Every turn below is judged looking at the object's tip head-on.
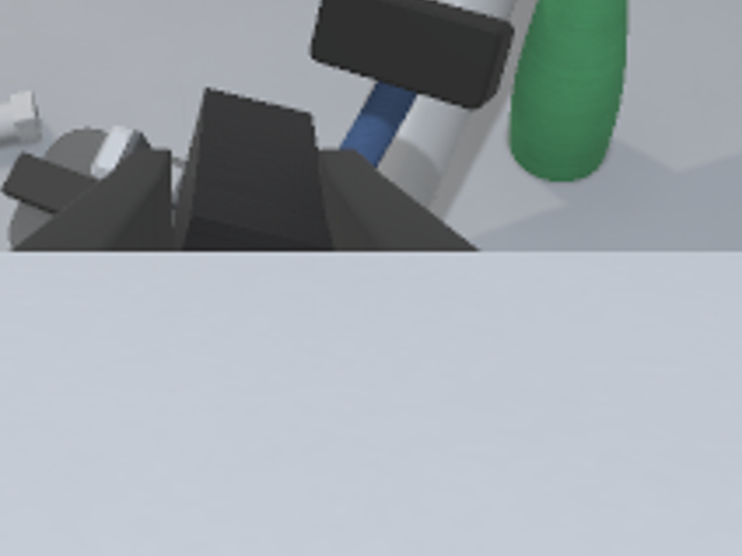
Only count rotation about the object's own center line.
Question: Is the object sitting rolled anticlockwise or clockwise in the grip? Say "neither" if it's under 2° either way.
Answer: anticlockwise
